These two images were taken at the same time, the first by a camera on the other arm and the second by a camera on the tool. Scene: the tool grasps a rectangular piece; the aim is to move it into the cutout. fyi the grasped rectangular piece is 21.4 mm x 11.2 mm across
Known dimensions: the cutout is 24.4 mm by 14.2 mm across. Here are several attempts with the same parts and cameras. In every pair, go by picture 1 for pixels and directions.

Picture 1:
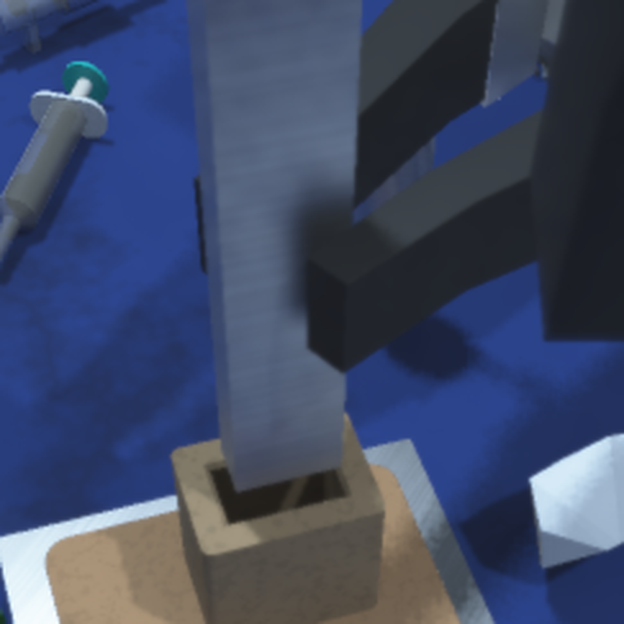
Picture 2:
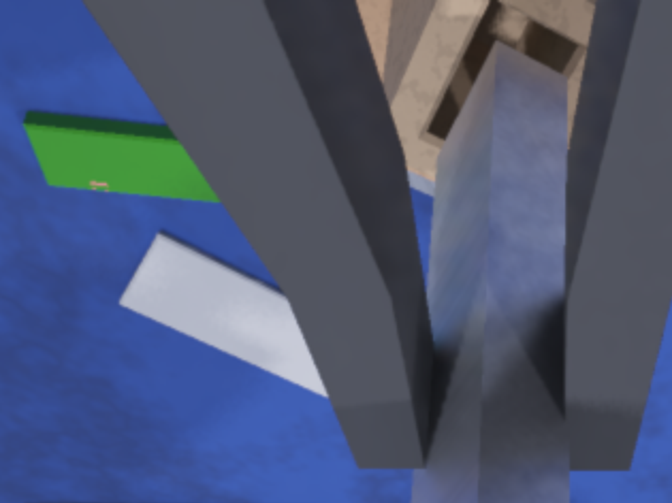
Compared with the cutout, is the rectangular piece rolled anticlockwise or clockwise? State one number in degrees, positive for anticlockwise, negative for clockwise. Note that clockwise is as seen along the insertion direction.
0
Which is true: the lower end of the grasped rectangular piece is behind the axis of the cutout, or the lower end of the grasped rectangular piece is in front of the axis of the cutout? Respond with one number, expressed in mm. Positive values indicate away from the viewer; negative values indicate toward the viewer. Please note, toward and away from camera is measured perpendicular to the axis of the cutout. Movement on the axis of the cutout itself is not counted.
0.4
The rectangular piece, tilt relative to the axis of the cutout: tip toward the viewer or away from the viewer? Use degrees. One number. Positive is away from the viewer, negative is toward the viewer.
0
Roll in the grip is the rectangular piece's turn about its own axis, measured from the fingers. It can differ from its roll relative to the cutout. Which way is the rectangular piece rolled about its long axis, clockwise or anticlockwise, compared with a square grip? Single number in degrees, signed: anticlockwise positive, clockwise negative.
-28
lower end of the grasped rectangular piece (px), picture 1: (281, 457)
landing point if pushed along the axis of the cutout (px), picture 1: (281, 478)

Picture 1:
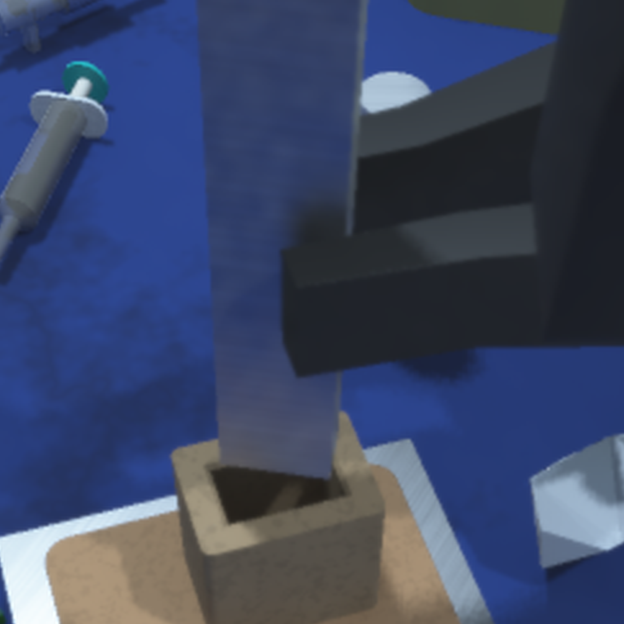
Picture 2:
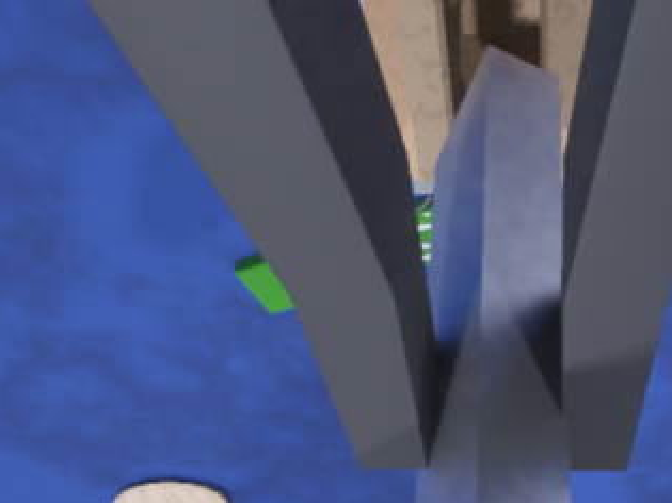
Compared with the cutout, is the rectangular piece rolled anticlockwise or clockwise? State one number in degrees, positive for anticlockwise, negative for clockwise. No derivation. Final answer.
-26
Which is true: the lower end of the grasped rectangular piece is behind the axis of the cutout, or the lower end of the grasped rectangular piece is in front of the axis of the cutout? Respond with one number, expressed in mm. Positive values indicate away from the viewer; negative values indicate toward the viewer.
-0.2
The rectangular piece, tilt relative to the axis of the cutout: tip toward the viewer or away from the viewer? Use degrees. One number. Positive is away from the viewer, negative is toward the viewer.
1
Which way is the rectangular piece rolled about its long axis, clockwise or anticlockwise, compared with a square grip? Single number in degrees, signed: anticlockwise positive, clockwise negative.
-26
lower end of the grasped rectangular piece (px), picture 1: (279, 448)
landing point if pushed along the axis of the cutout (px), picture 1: (280, 480)

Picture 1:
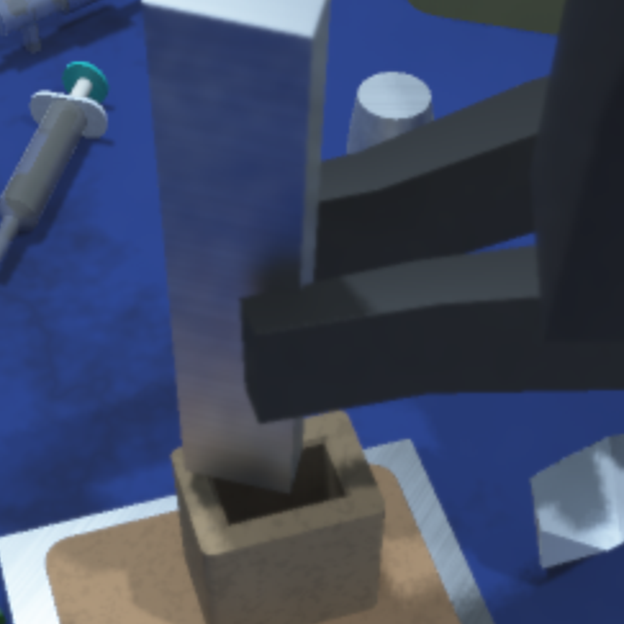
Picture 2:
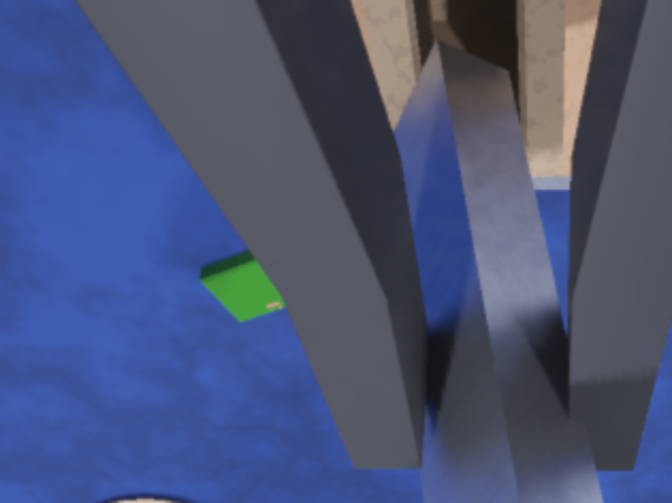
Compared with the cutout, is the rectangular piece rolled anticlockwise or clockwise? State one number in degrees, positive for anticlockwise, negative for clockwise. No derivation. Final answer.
-30
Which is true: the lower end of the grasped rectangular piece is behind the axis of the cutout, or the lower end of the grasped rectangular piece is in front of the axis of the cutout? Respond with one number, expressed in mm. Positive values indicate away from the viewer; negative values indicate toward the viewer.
3.1
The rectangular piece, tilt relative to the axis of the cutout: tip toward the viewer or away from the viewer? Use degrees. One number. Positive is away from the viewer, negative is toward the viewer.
7
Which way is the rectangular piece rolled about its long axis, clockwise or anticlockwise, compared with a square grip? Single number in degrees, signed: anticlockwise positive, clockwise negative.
-30
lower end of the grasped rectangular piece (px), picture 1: (244, 458)
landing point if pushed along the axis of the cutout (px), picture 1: (244, 469)

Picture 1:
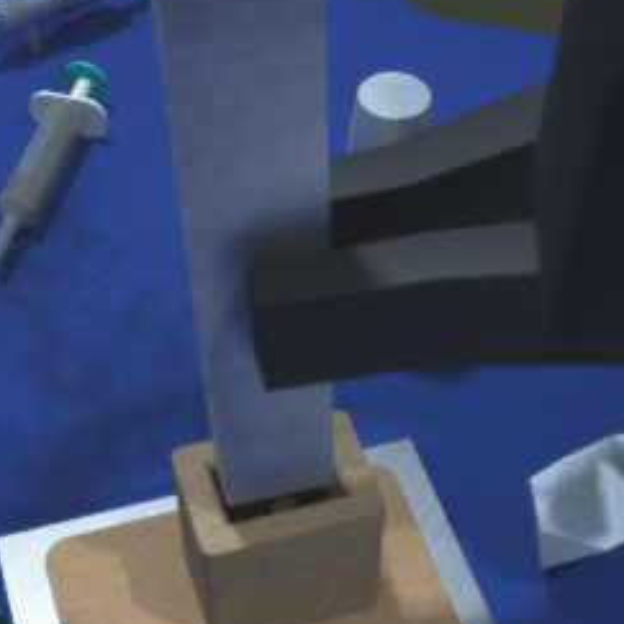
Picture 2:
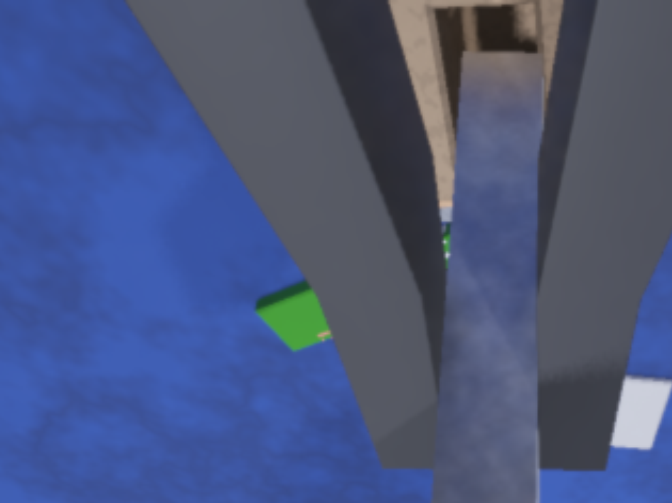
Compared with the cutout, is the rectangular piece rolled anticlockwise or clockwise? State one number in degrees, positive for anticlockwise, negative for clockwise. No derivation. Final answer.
-3
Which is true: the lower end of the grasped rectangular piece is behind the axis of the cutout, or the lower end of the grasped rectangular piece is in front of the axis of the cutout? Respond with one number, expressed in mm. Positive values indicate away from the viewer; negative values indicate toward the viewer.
-2.2
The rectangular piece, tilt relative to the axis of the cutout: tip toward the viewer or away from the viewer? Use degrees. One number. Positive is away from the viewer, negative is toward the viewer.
0
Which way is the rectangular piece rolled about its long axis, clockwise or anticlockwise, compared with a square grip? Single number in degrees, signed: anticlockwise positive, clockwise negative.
0
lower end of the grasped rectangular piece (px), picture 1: (274, 472)
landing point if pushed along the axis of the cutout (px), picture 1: (274, 488)
